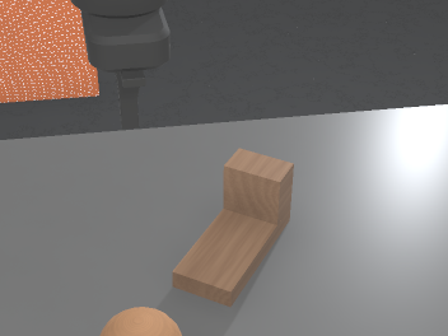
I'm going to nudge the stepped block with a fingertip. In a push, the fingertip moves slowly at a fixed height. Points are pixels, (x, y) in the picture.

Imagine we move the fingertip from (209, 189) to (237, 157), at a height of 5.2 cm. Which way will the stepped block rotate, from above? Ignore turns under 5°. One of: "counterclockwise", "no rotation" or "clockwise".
clockwise
